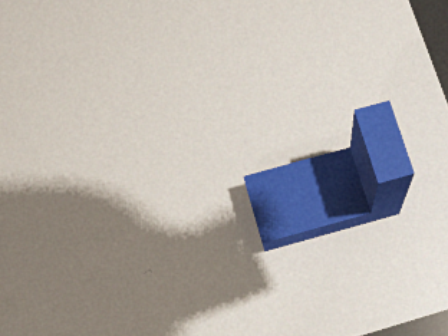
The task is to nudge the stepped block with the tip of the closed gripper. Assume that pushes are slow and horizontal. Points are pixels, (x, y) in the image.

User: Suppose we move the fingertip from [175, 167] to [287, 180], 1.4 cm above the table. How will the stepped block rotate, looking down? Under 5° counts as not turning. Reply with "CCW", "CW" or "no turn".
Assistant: no turn
